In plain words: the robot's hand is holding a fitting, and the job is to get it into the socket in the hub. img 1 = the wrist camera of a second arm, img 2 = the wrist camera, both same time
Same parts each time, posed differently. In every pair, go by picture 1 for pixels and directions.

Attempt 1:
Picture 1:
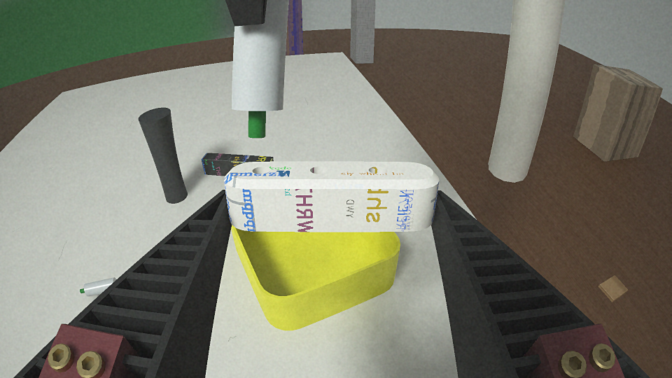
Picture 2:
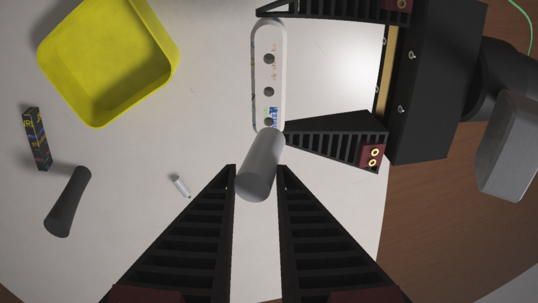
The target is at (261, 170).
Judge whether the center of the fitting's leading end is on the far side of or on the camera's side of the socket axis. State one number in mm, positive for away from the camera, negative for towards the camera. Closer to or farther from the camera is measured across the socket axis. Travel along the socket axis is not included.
-2.9

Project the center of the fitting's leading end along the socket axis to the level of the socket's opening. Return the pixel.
(259, 174)

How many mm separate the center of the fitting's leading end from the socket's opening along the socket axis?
11.3 mm

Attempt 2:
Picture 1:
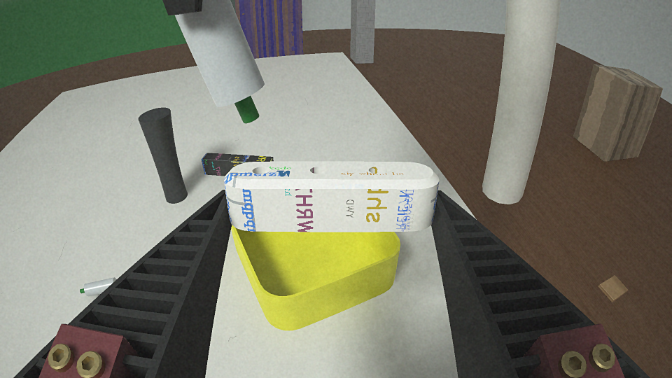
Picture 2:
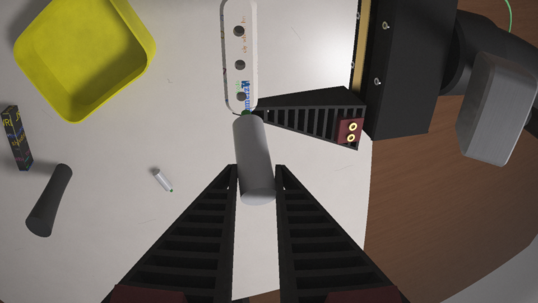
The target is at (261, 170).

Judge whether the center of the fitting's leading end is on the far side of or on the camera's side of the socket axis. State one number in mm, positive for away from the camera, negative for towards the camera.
-2.7

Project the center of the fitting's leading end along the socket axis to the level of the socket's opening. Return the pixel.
(255, 174)

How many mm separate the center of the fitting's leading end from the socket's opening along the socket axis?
16.5 mm

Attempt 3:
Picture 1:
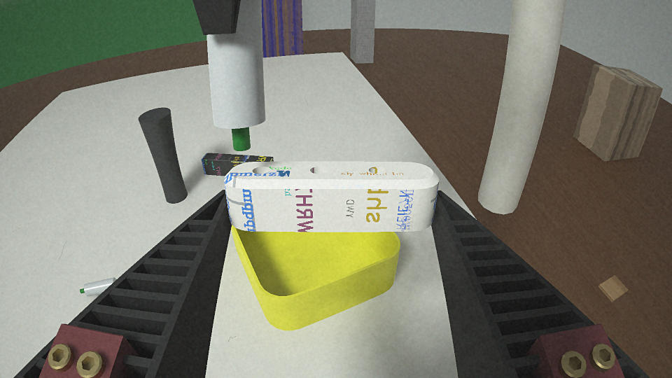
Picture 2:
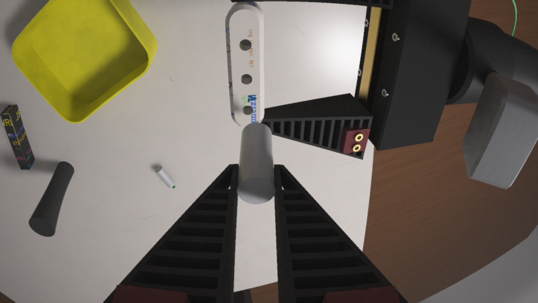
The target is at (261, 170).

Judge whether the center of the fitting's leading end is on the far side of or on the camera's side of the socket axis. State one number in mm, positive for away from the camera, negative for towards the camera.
-3.5

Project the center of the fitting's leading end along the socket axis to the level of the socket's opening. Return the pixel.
(244, 176)

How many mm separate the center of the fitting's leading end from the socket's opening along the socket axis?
8.6 mm

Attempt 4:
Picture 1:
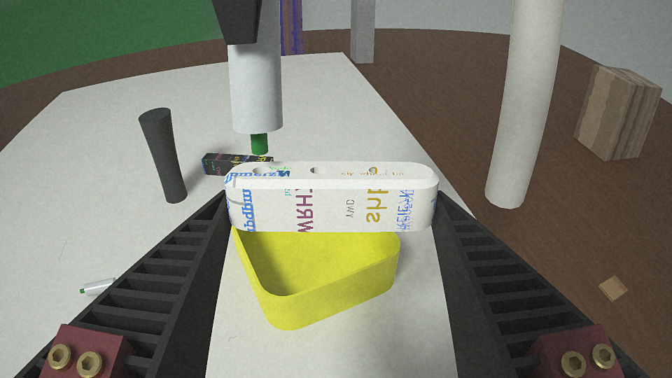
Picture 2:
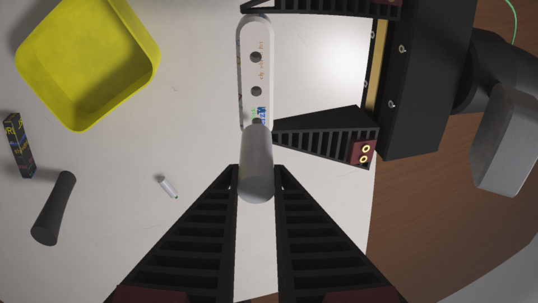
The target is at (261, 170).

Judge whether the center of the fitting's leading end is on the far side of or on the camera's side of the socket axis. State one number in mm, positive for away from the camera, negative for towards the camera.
0.0

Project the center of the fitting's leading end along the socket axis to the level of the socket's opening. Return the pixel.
(261, 170)

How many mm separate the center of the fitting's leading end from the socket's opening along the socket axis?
5.6 mm

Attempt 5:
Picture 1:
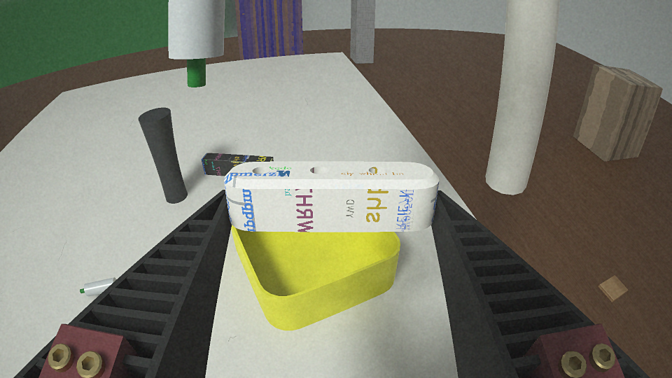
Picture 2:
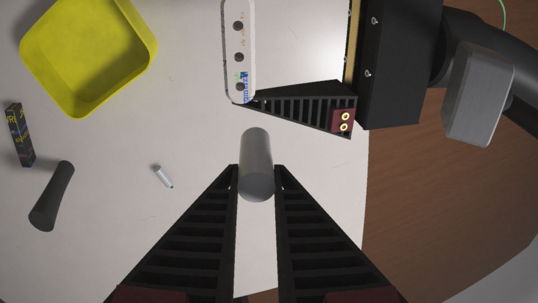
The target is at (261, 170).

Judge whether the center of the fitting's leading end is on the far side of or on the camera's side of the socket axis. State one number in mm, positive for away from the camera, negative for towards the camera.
-4.1

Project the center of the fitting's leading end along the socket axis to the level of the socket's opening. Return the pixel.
(208, 182)

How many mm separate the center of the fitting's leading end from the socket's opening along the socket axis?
27.5 mm
